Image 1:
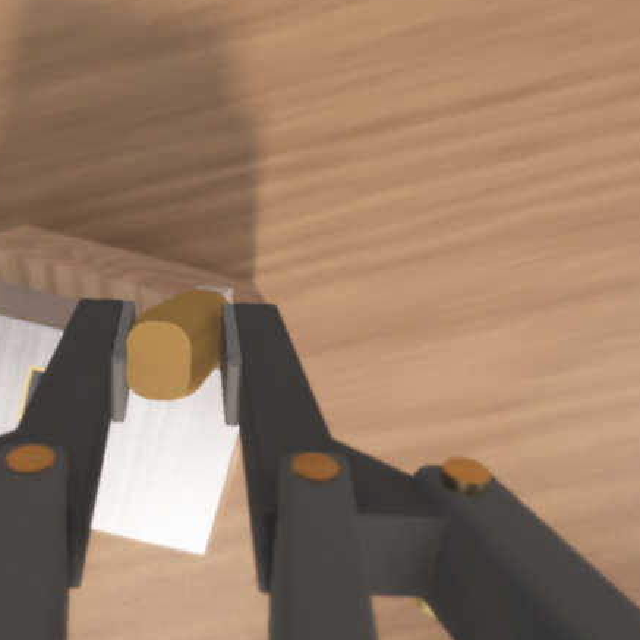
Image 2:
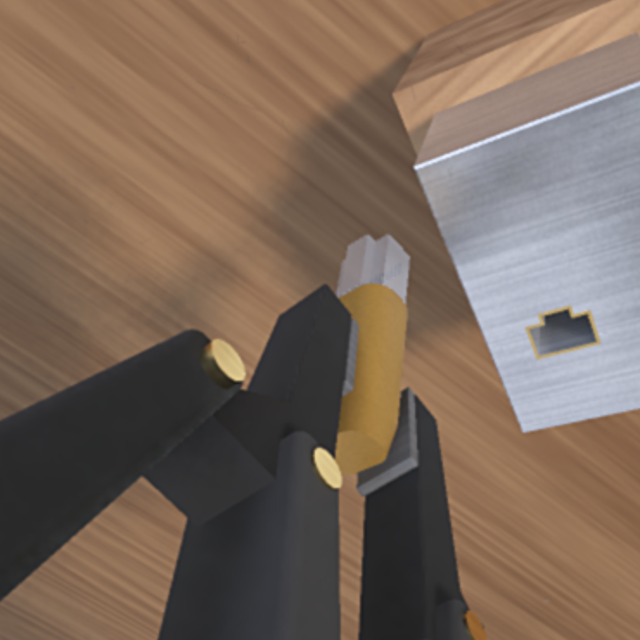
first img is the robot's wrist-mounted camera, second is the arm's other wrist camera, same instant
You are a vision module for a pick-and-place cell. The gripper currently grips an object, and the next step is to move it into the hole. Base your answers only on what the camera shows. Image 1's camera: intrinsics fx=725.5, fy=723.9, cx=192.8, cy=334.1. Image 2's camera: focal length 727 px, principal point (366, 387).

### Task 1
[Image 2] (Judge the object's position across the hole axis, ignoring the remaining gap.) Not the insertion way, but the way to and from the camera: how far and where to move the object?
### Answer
14 mm farther from the camera
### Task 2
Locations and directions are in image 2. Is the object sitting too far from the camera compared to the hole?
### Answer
No
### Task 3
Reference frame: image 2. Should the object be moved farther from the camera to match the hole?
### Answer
Yes
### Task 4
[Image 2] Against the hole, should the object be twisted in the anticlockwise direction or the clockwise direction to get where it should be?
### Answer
clockwise
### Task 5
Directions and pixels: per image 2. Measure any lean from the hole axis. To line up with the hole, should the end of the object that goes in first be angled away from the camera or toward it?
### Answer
away
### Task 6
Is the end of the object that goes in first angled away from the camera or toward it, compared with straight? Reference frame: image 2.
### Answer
toward
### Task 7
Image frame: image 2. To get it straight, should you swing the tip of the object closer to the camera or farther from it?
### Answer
farther
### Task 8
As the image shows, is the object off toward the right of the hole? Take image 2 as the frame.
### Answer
No
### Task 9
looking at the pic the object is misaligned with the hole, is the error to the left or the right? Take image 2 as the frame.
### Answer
to the left
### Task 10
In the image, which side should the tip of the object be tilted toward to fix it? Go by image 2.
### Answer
Right
